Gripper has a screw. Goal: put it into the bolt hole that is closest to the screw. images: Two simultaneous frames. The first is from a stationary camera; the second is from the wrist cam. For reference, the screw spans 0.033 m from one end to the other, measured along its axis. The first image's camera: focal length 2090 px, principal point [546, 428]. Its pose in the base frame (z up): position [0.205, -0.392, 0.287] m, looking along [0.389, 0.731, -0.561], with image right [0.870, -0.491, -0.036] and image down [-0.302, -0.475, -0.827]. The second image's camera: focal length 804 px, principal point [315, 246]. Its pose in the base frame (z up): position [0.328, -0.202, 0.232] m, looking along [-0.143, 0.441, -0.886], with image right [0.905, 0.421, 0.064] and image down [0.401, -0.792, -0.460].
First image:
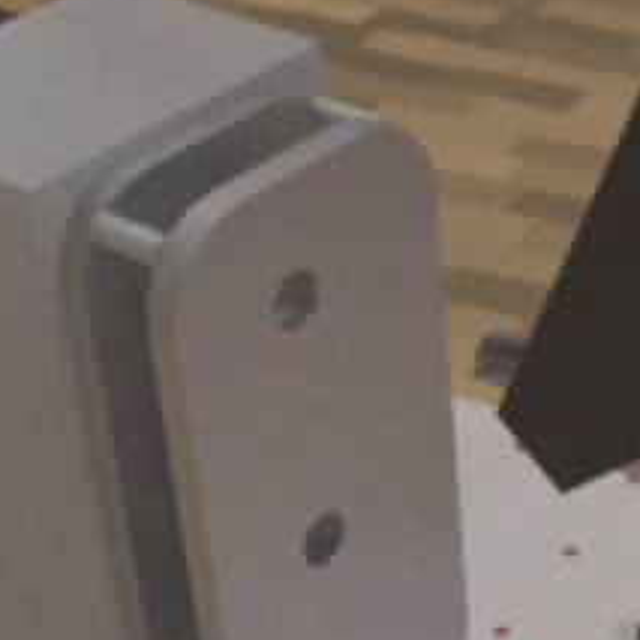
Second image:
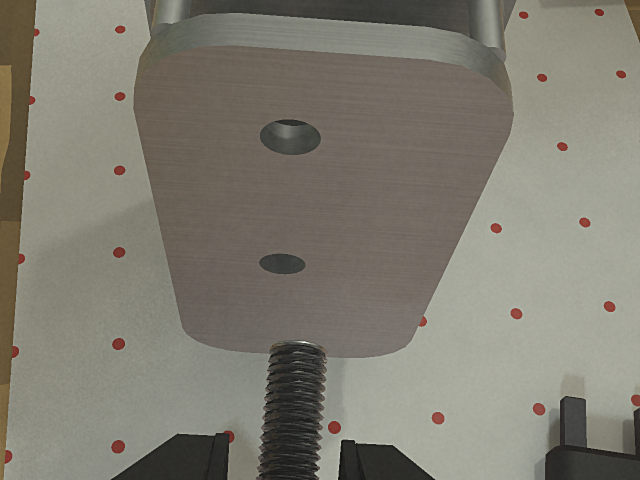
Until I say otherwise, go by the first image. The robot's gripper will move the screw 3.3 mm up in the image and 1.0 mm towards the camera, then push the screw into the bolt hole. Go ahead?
No. That move goes the wrong way. Tilt the screw's back end 2.1° up in the image, pivoting on its tip. Move the screw 3.3 mm down in the image and 1.0 mm towards the camera. Then push it straight in.
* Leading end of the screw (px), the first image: [489, 352]
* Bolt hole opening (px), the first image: [295, 300]
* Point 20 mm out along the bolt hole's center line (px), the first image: [395, 340]
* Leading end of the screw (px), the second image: [298, 349]
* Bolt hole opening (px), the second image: [290, 137]
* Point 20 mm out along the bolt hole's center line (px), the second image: [283, 252]
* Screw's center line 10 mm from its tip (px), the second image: [292, 423]
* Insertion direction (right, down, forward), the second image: [0.04, -0.89, 0.46]
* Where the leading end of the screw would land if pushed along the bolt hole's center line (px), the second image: [309, 132]
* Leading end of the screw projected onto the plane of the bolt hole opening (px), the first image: [307, 281]
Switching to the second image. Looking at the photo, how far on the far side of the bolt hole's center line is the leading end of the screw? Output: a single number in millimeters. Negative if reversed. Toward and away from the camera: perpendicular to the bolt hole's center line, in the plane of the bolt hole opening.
-1.8
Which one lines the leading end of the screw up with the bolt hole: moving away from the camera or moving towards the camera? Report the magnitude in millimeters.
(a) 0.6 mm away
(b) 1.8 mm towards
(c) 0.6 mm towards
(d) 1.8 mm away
d
